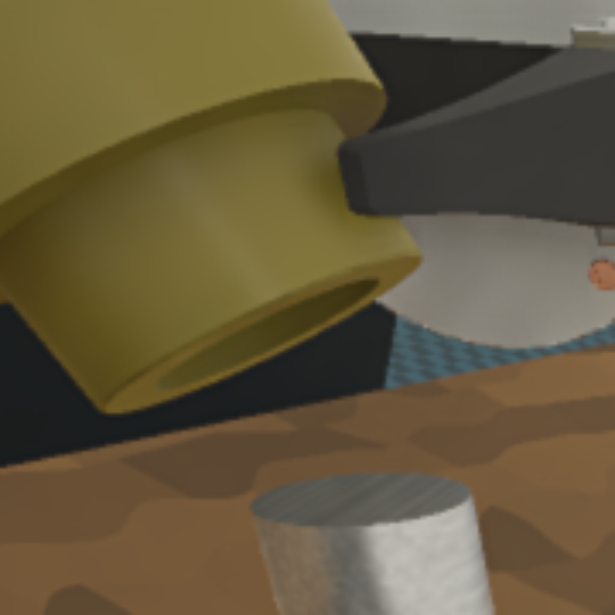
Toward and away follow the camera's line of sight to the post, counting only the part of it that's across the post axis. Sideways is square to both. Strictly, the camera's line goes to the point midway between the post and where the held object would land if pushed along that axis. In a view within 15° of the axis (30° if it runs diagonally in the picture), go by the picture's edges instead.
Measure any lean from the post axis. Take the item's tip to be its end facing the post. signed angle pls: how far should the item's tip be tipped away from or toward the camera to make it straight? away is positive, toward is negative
+16°
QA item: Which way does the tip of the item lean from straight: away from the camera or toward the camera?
The tip leans 16° toward the camera.
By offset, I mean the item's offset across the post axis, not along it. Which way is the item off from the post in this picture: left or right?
left
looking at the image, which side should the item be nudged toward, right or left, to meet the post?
right
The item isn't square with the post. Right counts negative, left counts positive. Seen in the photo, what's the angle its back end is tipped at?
24°
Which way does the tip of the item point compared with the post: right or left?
Right
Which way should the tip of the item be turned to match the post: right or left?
Left
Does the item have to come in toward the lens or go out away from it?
out
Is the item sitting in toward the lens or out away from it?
in
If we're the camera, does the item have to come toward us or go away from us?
away from us
